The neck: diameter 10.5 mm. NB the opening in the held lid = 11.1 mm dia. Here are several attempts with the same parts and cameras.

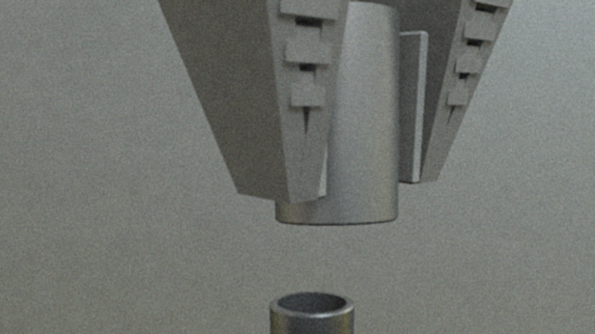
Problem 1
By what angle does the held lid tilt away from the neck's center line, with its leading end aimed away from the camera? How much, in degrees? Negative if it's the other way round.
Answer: -4
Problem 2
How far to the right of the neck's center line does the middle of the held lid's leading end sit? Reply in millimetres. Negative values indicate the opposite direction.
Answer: 3.0
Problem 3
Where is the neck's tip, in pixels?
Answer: (311, 302)

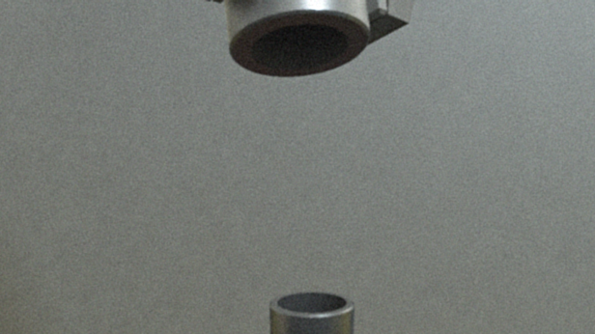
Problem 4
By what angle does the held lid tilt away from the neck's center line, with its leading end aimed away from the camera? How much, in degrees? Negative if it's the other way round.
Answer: -19
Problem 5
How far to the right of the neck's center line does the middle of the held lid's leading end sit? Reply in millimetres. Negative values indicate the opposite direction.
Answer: -1.3
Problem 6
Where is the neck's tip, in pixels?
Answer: (311, 302)

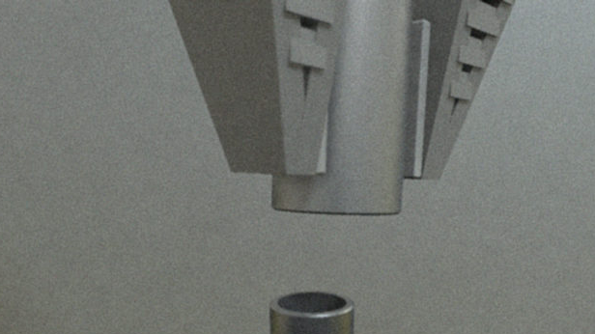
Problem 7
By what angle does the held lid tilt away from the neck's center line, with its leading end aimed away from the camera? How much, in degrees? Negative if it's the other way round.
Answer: -5
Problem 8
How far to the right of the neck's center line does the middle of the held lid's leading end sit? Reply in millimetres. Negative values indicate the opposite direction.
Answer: 2.9
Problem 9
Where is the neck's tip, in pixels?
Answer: (311, 302)

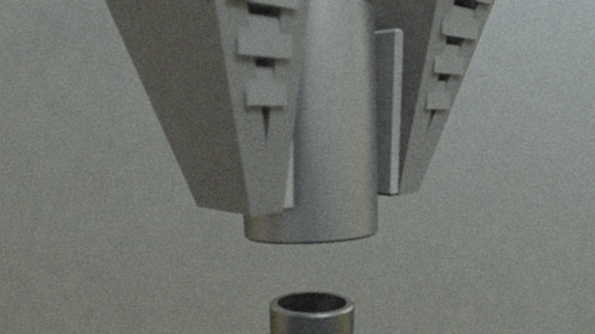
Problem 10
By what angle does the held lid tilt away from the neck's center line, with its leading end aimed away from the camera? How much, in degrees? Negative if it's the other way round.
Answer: -3
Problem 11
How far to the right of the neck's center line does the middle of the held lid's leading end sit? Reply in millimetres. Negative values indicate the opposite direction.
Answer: -0.1
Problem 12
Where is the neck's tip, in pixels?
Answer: (311, 302)

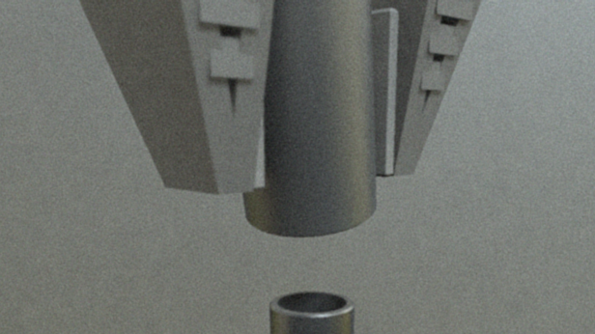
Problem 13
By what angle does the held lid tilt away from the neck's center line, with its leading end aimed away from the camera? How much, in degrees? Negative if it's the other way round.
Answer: 14
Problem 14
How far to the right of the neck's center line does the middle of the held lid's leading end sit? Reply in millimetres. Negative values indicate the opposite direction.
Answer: -0.1
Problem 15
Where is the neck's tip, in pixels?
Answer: (311, 302)

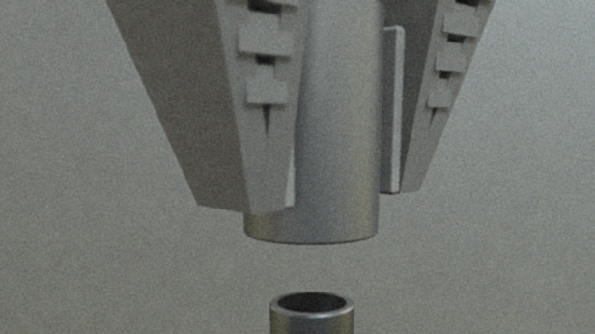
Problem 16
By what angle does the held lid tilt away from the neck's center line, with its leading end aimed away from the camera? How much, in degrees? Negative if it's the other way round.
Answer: 0
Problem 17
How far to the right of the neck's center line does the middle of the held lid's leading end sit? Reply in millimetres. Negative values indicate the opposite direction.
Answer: -0.1
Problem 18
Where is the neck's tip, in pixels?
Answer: (311, 302)

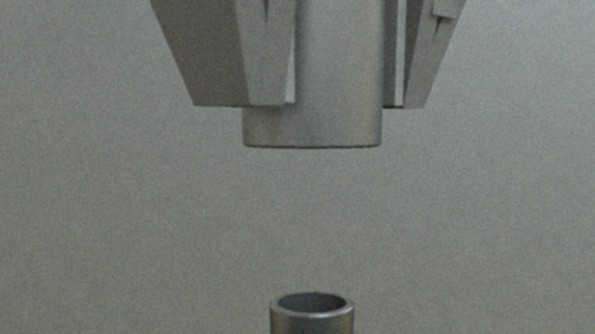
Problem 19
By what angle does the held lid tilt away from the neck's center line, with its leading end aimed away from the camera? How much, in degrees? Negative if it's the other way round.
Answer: 0
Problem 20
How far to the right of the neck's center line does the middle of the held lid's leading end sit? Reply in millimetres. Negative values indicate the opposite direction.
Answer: 0.0
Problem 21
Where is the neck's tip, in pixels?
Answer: (311, 302)
